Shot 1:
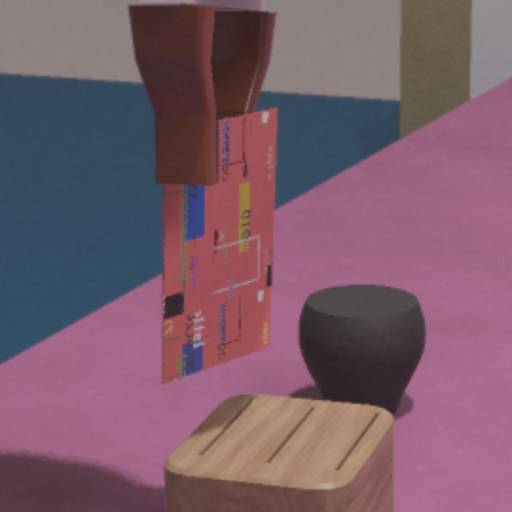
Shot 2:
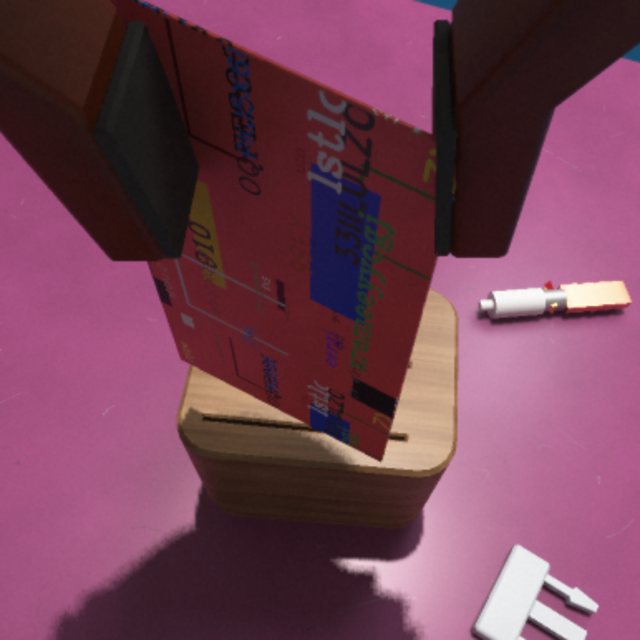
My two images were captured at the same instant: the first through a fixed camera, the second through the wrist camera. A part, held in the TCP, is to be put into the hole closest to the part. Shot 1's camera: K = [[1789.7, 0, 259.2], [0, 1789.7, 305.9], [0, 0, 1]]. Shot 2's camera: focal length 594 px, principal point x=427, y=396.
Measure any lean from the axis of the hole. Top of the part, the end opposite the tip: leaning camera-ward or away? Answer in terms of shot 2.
Away
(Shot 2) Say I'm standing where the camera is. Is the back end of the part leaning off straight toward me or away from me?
Away
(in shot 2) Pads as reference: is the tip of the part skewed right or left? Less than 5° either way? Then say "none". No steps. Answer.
Left
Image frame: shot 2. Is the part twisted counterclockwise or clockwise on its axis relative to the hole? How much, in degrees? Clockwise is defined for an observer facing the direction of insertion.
Clockwise, 24°
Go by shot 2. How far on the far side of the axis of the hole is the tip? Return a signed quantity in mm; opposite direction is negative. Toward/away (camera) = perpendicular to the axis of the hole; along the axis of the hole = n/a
-3
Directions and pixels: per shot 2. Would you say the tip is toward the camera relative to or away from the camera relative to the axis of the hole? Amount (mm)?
Toward, 3 mm
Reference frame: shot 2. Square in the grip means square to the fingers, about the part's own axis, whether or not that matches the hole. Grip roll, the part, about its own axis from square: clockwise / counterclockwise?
Clockwise
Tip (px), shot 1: x=217, y=364
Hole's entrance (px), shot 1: x=226, y=425
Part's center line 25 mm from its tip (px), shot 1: x=218, y=295
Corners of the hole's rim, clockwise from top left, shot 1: x=248, y=400, x=251, y=400, x=202, y=453, x=199, y=453
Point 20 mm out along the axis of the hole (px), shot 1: x=225, y=371
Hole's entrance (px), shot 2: x=306, y=427
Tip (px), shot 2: x=280, y=409
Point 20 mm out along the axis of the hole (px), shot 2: x=305, y=394
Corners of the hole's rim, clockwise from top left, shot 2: x=207, y=415, x=402, y=435, x=401, y=439, x=206, y=419
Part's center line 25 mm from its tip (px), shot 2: x=275, y=351
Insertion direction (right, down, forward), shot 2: [-0.17, 0.45, 0.88]
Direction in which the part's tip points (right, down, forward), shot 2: [-0.17, 0.48, 0.86]
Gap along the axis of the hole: 20 mm
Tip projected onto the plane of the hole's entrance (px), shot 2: x=283, y=441
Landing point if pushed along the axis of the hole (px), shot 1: x=218, y=419
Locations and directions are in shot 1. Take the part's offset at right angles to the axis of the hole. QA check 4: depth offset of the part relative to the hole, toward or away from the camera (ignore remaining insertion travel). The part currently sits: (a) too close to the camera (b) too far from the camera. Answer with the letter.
b
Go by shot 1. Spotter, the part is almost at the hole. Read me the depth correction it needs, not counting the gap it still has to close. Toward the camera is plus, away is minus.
+7 mm
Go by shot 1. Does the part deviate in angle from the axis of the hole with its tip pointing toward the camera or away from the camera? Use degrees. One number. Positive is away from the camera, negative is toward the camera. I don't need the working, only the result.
+1
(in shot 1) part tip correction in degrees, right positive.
2
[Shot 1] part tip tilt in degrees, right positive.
-2
